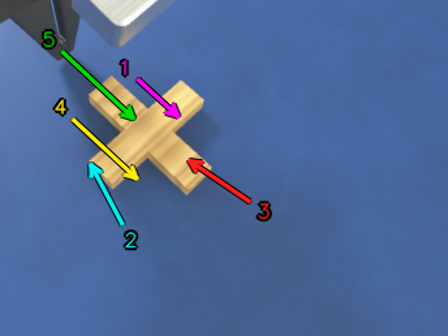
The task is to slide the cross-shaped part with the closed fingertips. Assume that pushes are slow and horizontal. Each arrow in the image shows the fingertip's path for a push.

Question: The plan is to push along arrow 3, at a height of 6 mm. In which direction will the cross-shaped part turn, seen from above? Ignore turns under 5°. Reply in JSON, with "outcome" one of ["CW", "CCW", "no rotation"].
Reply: {"outcome": "no rotation"}
